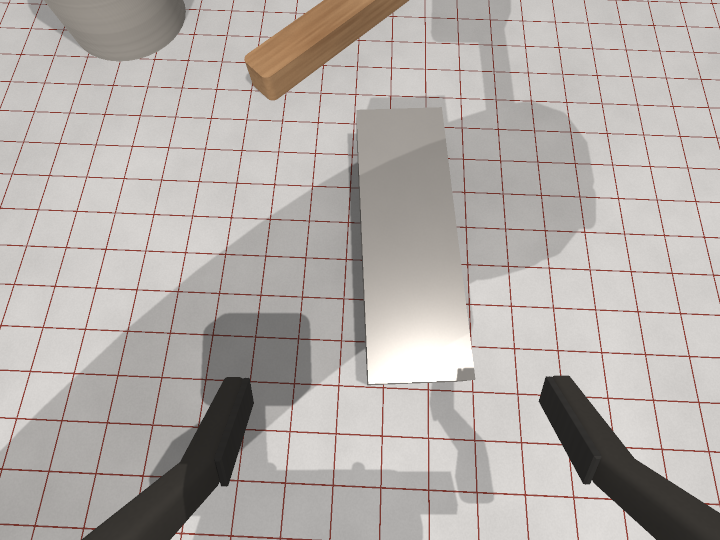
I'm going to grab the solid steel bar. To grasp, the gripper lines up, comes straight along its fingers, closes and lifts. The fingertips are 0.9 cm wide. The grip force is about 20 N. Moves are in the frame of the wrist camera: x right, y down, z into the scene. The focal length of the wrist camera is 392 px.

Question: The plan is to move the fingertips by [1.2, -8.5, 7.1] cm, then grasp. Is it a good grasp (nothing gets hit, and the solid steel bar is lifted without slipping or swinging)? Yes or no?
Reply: No

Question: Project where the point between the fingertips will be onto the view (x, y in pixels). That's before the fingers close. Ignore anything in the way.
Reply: [408, 151]

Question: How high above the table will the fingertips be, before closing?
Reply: 3.4 cm

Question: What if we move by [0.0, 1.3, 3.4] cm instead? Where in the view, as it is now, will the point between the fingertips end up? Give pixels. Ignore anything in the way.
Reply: [387, 396]

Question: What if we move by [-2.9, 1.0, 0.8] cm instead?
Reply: [291, 414]
